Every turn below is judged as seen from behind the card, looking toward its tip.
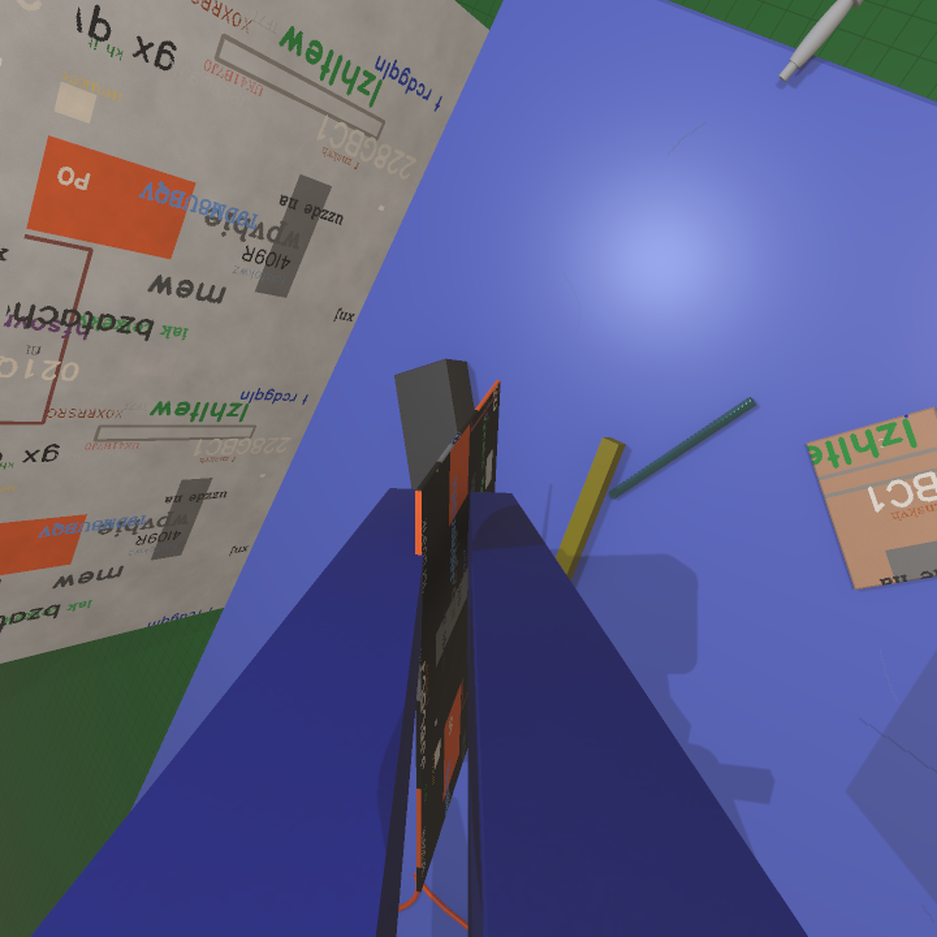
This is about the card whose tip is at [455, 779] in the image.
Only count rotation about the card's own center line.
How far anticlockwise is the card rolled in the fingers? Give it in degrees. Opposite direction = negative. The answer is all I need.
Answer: -14.4
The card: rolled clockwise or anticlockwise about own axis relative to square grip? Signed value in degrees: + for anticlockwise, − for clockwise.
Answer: -14.4
